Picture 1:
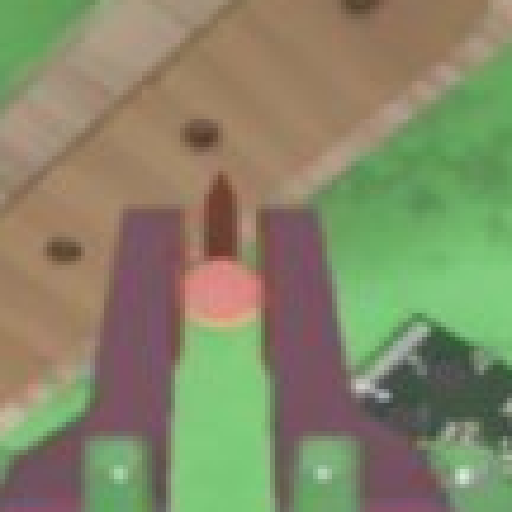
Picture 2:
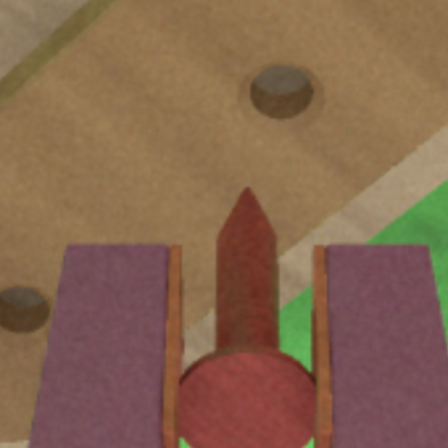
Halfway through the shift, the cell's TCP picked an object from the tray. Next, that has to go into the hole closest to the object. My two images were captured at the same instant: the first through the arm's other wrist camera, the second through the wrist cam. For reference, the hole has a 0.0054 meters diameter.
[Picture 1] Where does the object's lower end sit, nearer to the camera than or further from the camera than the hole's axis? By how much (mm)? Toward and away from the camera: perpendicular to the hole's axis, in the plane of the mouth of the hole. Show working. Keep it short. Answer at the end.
Picture 1: tip at (221, 173), hole at (202, 136)
Picture 2: tip at (247, 190), hole at (281, 99)
Let g be the gap along the axis, d the offset away from picture 1's camera, and s the offset to the right in picture 1
s ≈ 2.9 mm
In picture 1 it looks 5.3 mm out along the axis: 0.54 g + 0.84 d - 0.01 s = 5.3
In picture 2 it looks 7.3 mm out along the axis: 0.53 g - 0.85 d - 0.03 s = 7.3
Solving: g = 11.9 mm, d = -1.3 mm
Answer: 1.3 mm nearer
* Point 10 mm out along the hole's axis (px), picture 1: (201, 172)
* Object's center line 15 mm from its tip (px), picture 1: (221, 233)
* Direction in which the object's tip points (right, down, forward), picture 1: [0.00, -0.63, 0.78]
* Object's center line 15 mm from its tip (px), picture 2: (247, 302)
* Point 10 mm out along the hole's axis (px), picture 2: (282, 165)
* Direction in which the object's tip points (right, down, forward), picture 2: [0.00, -0.63, 0.78]
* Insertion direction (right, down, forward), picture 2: [0.00, -0.63, 0.78]
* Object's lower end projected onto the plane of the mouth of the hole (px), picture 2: (247, 110)
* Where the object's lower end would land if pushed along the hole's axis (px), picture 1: (221, 129)
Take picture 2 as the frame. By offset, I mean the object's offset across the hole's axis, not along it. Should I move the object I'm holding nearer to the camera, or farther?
I should move it nearer.
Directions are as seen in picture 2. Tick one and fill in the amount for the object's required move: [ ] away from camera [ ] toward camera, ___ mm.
Toward camera, 1.1 mm
